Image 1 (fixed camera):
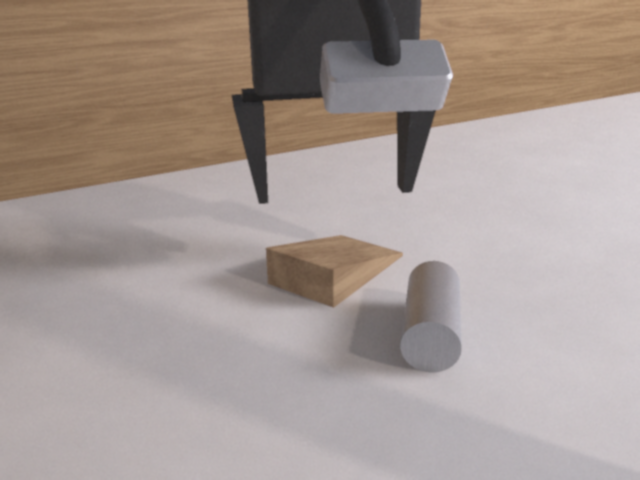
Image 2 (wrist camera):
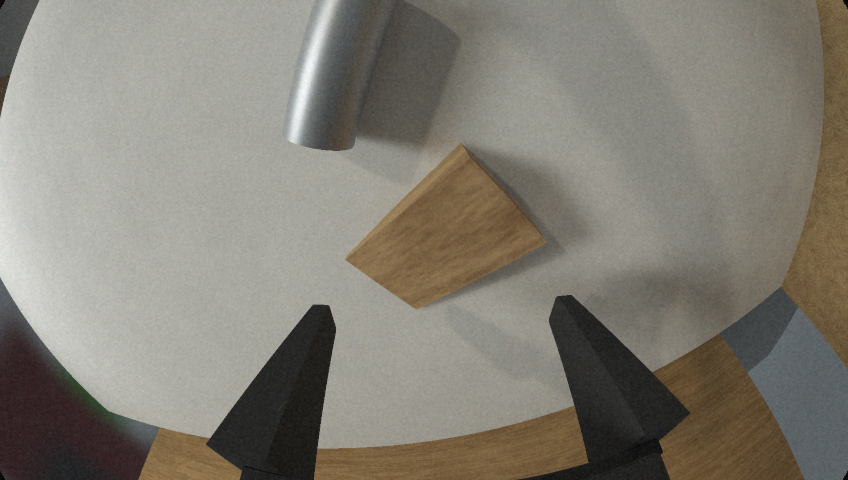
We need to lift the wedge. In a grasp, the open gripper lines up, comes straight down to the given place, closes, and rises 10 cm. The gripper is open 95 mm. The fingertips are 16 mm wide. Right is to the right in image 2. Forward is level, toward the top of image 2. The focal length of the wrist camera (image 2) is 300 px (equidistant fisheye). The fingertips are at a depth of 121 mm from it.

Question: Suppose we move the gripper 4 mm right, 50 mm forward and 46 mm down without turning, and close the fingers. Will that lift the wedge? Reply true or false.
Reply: false
